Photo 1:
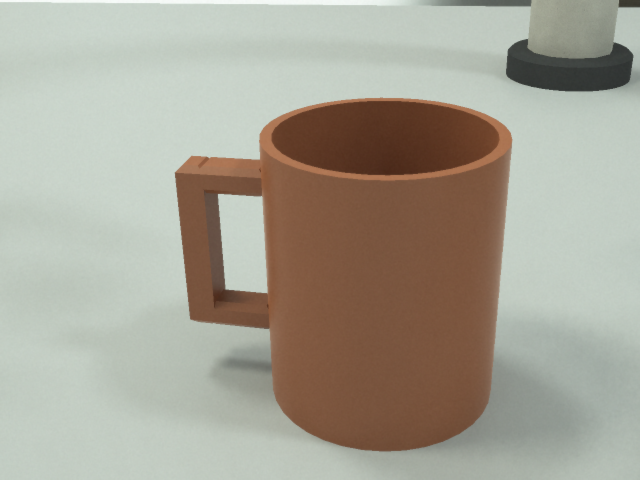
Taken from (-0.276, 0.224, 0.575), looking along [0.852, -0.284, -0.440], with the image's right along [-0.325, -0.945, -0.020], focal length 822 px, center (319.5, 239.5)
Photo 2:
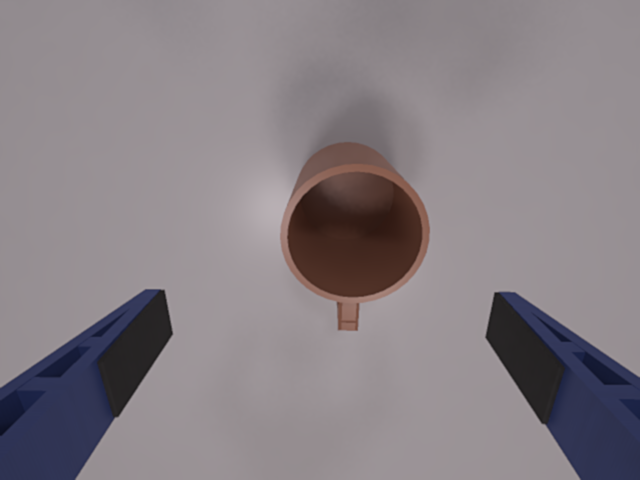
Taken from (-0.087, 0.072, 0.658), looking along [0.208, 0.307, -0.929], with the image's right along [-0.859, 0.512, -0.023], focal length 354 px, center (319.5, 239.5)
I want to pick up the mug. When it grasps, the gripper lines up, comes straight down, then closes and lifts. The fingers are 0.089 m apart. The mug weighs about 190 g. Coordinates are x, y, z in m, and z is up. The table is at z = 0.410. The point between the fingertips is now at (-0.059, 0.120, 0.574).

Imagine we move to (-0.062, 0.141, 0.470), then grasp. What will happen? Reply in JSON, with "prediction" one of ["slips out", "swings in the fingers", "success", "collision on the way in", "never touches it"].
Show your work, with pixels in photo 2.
Open fingertips: (274, 234) and (431, 235)
Their height above the table: 0.060 m
Way in: clear.
The fingers overlap it by 0.027 m from their tips.
Width at the pads: 0.071 m
Once gripped, the pads press on it head-on.
Weight: about 190 g
Center of mass: (348, 219), 0.002 m horizontally from the middle of where it's gripped
The pads can hold that.
Answer: {"prediction": "success"}

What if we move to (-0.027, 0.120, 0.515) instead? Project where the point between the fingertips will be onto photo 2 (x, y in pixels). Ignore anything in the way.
(266, 270)

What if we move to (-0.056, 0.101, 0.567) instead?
(286, 252)

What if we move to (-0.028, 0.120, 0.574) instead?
(239, 356)

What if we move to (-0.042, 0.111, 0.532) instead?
(280, 253)

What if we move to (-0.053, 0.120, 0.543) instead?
(315, 272)

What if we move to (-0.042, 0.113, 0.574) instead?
(264, 320)

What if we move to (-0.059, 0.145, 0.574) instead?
(369, 375)

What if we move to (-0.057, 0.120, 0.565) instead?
(324, 298)
